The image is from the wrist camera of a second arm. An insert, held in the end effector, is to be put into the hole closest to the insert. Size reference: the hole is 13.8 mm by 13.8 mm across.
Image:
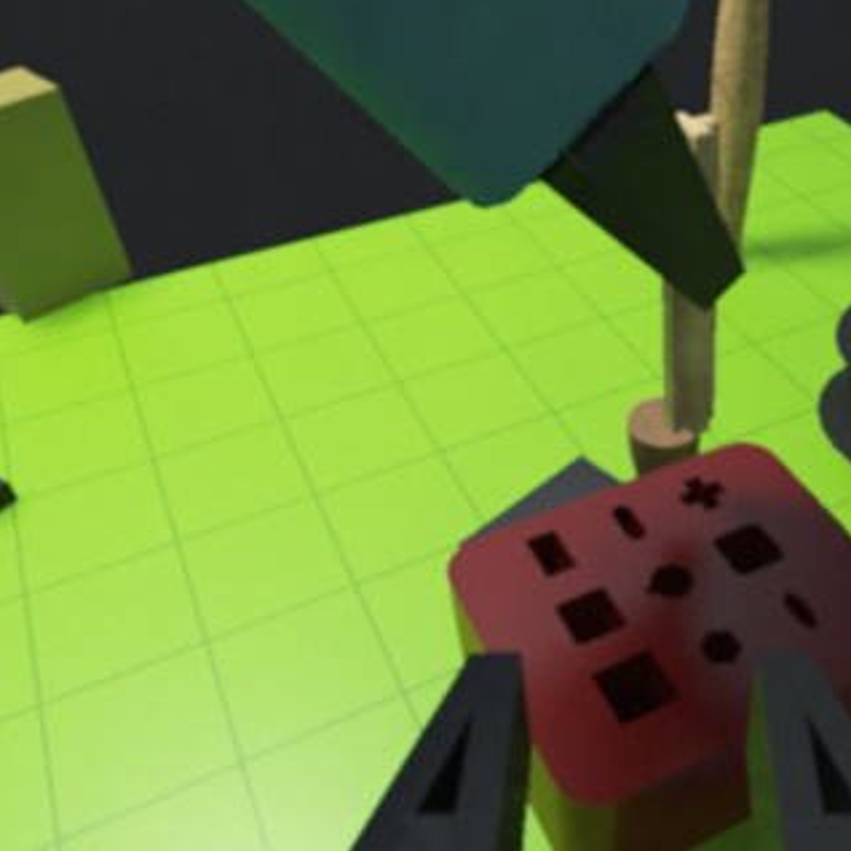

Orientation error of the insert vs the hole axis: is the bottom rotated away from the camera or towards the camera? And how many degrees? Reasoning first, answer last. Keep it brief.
Bottom at [689, 423]
50 mm back along its center line: [689, 257]
If it were straight, that would be at [698, 265]
The difference has a component of 8.1 px away from the camera
At about 2.24 px/mm, that's 8.1 / 2.24 = 3.6 mm
Its back end leans asin(3.6 / 50) = 4° that way, so its bottom points towards the camera
Answer: towards, 4°
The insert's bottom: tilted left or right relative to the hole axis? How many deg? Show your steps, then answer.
Bottom at [689, 423]
50 mm back along its center line: [689, 257]
If it were straight, that would be at [698, 265]
The difference has a component of 9.6 px left
At about 4.17 px/mm, that's 9.6 / 4.17 = 2.3 mm
Its back end leans asin(2.3 / 50) = 3° that way, so its bottom points right
Answer: right, 3°
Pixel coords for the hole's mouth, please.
[702, 493]
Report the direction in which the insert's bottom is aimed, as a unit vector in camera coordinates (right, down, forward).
[0.03, 0.78, 0.62]
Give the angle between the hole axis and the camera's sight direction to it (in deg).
45°
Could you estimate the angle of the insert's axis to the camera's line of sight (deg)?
53°
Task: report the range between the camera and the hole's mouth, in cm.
28.8 cm
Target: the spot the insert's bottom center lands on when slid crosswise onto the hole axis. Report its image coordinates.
[707, 424]
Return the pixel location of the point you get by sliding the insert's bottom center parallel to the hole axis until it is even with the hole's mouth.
[685, 492]
